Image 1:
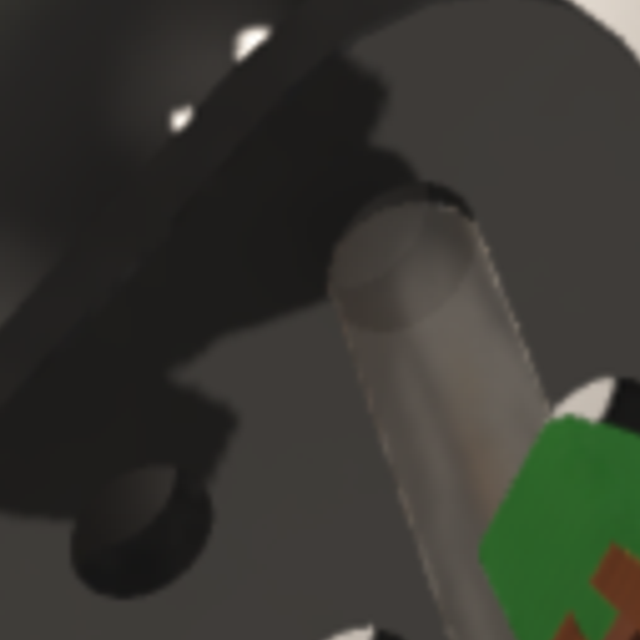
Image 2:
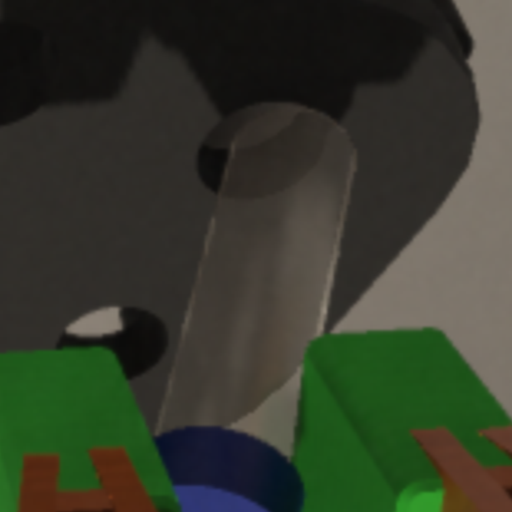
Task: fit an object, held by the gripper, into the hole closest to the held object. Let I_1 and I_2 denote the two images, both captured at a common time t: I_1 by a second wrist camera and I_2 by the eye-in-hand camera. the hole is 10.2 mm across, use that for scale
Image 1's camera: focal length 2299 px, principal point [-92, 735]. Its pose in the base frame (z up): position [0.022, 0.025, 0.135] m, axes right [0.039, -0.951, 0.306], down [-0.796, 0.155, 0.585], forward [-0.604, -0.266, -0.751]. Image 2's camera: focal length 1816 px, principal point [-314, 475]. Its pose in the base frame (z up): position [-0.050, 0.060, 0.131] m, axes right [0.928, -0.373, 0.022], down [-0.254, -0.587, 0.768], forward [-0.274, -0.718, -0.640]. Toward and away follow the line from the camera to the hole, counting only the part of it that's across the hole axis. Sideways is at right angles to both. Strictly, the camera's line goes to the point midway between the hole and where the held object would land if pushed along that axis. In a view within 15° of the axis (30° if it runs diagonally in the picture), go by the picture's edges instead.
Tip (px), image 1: [400, 254]
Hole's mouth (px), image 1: [403, 258]
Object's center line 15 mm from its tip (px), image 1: [471, 443]
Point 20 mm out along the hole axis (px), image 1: [568, 410]
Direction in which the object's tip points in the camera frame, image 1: [-0.16, -0.84, 0.52]
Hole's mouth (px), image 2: [260, 151]
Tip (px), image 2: [293, 150]
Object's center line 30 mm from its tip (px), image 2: [230, 424]
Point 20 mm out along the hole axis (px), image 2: [320, 328]
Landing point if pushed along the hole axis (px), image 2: [283, 122]
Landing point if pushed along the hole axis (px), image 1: [374, 230]

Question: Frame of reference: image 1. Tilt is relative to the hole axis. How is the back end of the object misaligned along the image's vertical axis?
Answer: Tilted down

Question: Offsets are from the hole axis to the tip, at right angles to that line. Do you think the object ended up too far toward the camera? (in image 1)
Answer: Yes
